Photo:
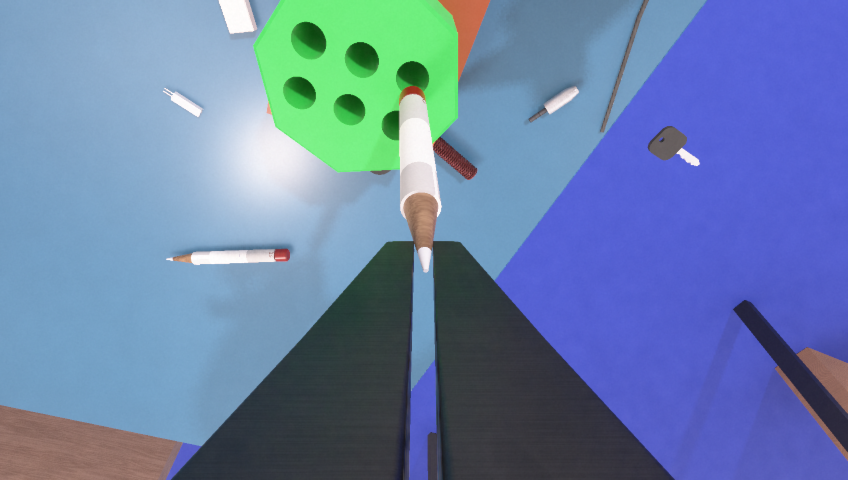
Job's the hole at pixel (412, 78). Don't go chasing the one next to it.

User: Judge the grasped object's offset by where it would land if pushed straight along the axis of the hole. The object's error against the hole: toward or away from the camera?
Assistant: Away
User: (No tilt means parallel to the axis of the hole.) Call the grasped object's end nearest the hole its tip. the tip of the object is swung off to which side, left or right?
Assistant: left
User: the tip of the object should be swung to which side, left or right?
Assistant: right
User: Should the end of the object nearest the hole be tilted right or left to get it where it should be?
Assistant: right
